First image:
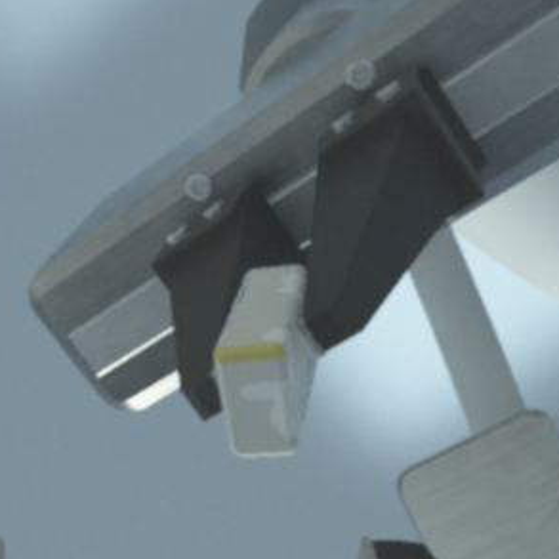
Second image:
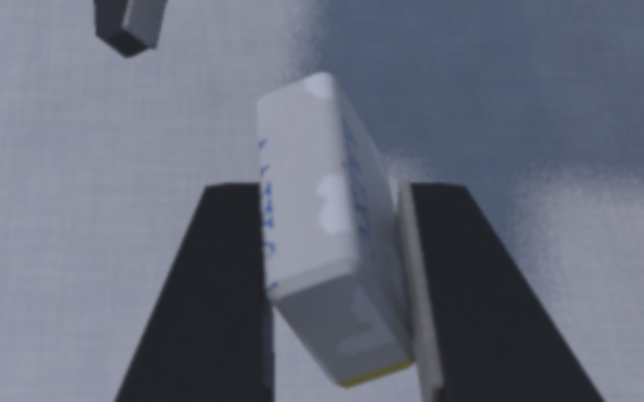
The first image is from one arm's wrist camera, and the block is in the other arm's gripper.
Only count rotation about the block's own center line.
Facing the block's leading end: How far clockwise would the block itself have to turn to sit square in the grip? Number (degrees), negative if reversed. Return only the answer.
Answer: -27

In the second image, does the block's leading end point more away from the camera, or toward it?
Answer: away

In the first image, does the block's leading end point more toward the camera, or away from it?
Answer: toward

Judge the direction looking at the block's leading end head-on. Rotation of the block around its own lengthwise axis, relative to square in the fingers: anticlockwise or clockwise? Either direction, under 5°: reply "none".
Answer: clockwise

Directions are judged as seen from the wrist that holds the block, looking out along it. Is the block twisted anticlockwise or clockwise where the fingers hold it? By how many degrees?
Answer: 27° anticlockwise
